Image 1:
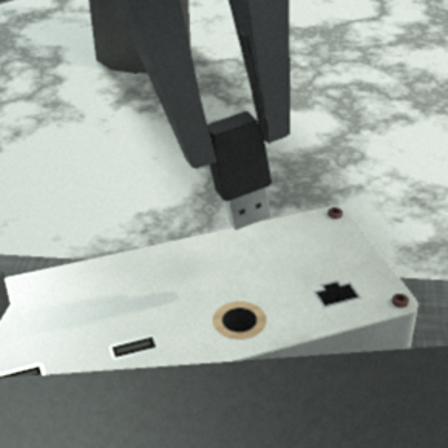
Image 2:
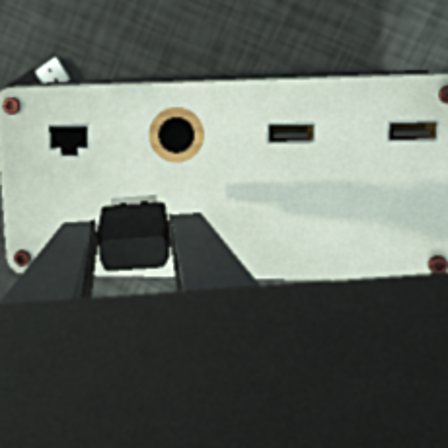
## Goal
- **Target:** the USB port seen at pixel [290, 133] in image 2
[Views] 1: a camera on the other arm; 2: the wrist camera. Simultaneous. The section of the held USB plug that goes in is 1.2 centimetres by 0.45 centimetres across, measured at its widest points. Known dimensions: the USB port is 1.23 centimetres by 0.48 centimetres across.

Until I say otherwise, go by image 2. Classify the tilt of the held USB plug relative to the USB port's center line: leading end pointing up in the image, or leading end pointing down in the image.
up
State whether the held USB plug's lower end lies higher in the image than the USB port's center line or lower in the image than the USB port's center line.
lower
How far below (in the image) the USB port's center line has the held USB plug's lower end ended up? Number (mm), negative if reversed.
17.0
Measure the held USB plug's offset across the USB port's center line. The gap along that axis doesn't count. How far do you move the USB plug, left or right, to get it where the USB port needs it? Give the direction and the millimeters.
41.2 mm right
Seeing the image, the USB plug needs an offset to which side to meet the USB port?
The right
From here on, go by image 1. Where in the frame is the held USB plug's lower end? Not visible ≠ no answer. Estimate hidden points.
(250,220)
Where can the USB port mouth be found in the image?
(133,347)
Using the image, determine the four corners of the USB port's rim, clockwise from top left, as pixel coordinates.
(111,346), (152,336), (156,347), (114,358)
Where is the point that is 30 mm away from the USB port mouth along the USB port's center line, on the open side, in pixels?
(125,269)
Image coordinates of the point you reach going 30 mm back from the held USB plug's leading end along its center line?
(233,134)
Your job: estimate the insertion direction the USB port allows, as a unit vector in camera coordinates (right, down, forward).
[-0.02, 0.79, 0.61]
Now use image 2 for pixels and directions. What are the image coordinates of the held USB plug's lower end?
(134,204)
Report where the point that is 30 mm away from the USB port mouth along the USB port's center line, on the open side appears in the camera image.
(303,145)
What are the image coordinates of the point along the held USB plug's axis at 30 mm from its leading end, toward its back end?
(133,247)
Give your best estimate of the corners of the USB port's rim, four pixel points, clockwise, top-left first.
(268,125), (313,124), (313,141), (268,141)
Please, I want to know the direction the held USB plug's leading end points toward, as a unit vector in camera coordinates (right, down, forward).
[0.01, -0.29, 0.96]
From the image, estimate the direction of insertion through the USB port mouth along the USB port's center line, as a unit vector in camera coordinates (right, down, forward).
[0.16, -0.20, 0.97]
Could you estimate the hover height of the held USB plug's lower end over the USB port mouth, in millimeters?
24.2 mm
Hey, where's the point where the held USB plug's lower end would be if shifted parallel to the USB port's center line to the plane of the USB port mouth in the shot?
(146,187)
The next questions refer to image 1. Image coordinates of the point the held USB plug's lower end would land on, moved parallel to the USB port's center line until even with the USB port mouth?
(249,280)
